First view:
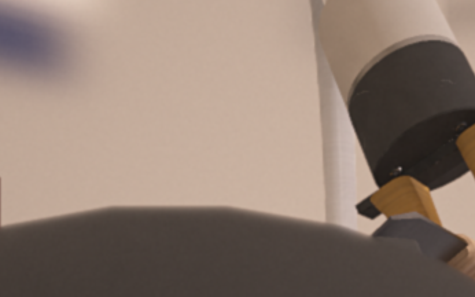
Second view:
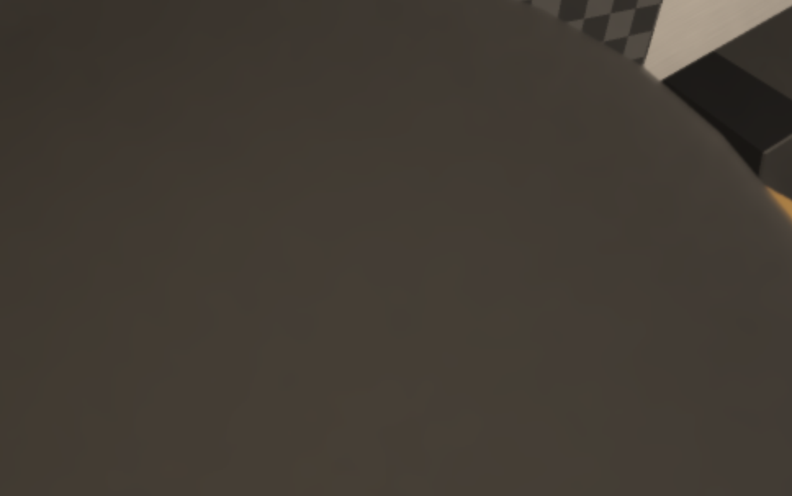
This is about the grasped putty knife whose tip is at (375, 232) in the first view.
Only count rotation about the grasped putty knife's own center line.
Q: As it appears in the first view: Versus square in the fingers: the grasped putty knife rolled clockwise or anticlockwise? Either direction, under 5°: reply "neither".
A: anticlockwise
